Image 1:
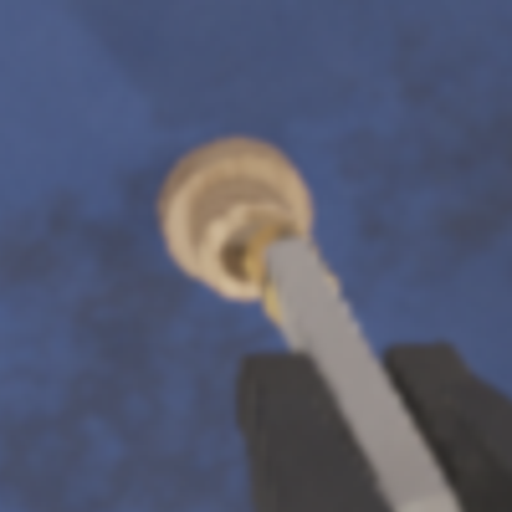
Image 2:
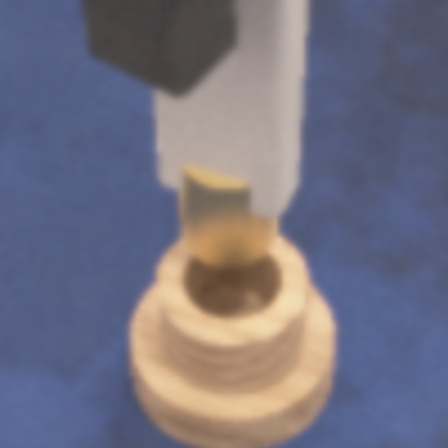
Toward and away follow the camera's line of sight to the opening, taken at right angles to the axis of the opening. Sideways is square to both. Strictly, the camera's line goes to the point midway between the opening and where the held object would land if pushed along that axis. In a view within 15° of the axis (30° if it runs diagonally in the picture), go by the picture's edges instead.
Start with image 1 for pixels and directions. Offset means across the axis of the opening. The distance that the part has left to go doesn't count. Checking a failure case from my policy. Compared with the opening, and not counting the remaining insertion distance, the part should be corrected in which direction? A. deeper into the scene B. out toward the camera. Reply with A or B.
A

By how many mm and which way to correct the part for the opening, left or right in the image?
2 mm left

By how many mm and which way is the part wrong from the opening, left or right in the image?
2 mm right
